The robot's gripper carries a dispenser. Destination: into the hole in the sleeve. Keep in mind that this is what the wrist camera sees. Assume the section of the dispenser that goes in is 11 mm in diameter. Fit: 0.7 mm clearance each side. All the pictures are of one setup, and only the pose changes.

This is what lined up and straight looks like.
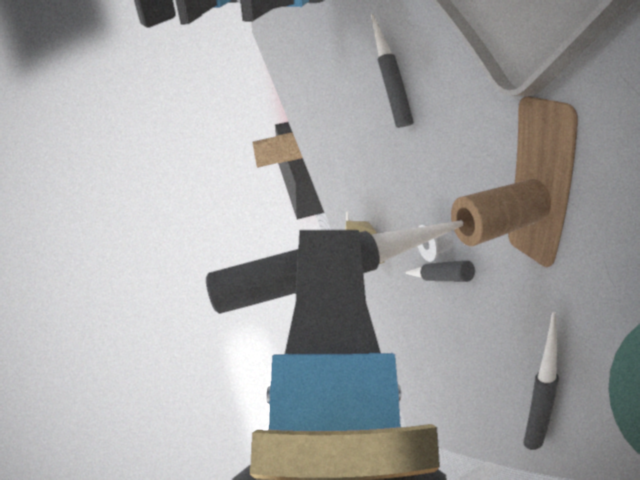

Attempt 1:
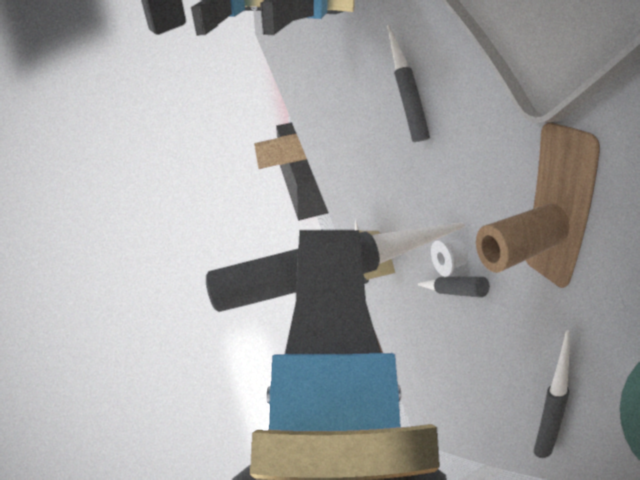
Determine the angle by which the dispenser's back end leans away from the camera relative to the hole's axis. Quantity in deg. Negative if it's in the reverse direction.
+1
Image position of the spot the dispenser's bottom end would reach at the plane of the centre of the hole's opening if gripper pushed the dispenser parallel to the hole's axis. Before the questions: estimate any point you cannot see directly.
[482, 218]

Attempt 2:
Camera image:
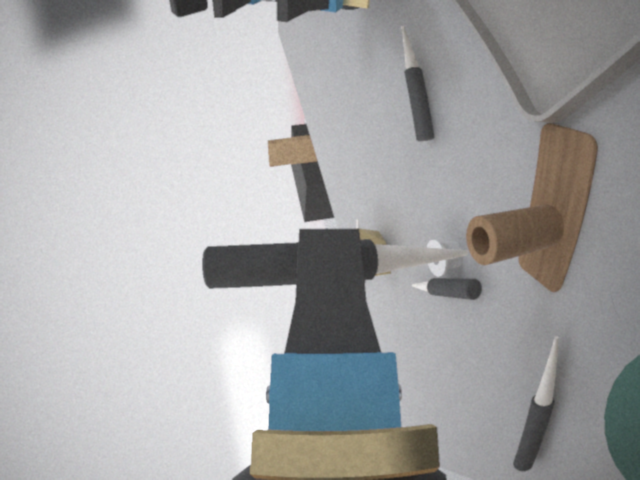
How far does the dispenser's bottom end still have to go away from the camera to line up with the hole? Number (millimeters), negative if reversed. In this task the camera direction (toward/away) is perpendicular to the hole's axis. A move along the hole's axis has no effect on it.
0
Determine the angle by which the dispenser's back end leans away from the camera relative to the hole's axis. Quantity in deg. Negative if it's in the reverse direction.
0
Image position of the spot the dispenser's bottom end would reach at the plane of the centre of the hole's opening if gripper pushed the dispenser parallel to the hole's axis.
[482, 248]

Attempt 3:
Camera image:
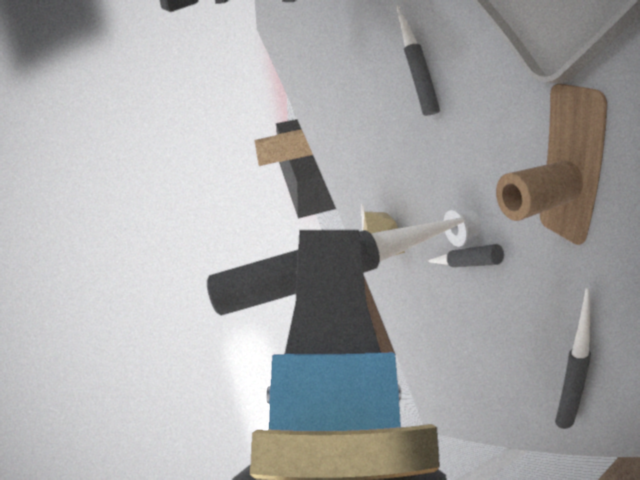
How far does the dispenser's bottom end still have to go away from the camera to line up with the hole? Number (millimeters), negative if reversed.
-6
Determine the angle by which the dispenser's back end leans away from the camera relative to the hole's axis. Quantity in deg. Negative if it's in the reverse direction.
+2
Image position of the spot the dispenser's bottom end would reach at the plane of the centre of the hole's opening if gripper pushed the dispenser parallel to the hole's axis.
[505, 206]

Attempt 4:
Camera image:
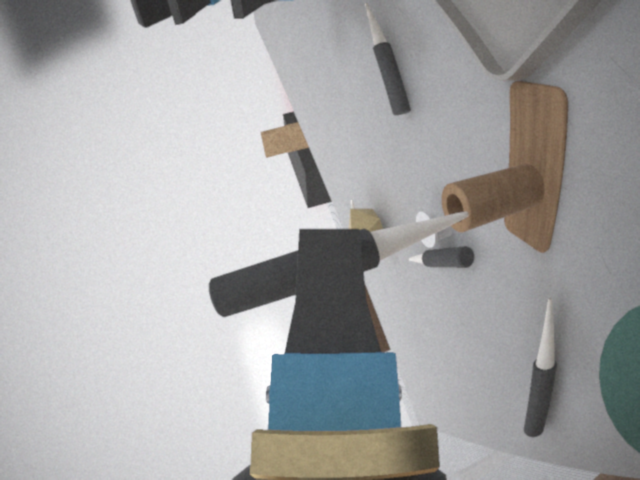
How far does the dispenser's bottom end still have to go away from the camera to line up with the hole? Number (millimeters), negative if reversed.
+8
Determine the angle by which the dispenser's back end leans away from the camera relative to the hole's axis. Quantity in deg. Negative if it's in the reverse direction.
+3
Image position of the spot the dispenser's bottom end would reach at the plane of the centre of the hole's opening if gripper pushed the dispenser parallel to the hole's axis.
[467, 213]

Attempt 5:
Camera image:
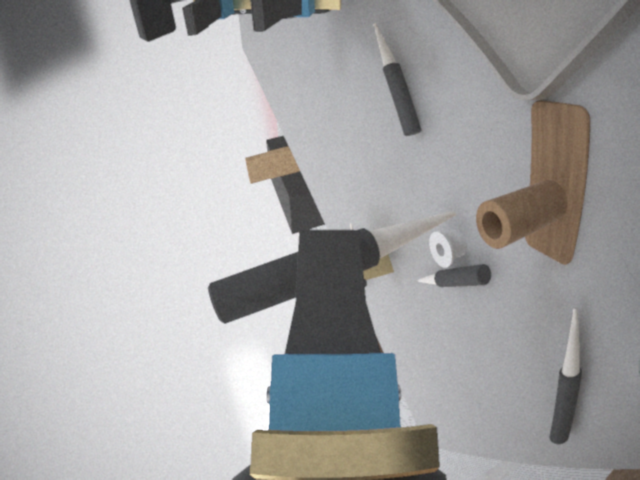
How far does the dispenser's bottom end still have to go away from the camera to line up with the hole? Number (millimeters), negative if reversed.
-6
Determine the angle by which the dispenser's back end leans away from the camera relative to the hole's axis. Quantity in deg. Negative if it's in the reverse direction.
-1
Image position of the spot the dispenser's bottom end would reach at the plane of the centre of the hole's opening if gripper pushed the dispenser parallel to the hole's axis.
[475, 206]

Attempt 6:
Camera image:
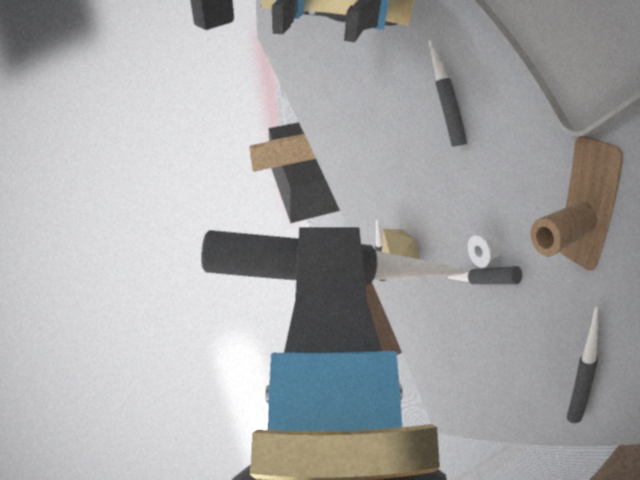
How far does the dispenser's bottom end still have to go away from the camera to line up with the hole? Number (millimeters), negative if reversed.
+4
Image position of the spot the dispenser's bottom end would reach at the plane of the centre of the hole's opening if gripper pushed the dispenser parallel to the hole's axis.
[548, 233]

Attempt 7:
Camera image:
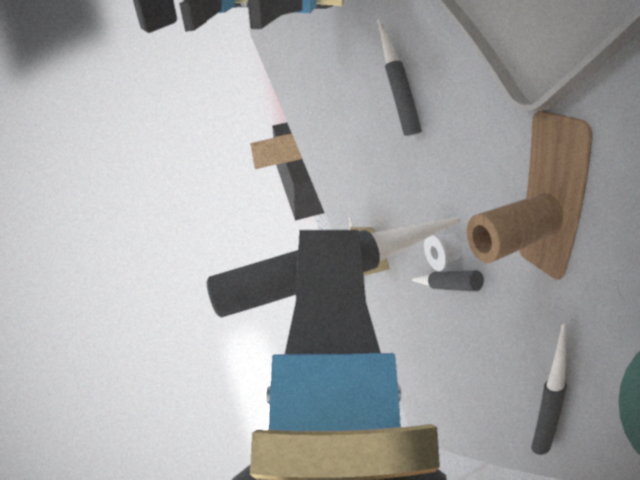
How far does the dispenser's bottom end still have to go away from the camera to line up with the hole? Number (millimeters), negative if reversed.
-2
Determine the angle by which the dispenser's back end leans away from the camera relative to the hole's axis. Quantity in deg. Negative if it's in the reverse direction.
-1
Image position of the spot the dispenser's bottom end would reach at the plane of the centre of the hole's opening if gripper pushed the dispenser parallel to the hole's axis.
[470, 215]
